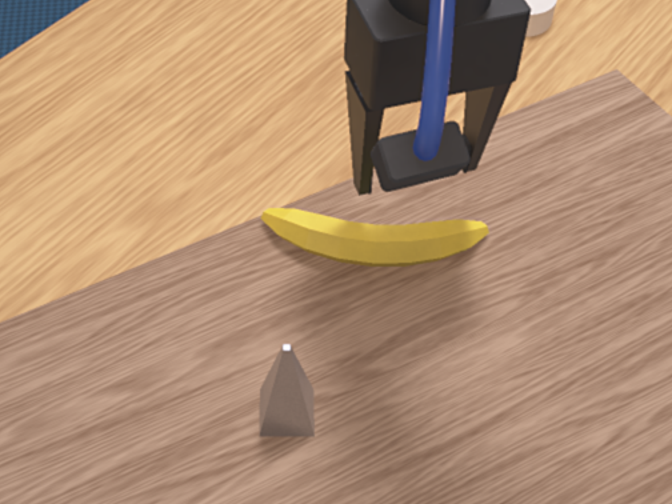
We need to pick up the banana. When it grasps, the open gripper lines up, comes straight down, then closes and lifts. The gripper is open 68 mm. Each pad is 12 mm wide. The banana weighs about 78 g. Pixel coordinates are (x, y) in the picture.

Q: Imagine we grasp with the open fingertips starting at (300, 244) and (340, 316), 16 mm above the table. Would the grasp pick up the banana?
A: No.
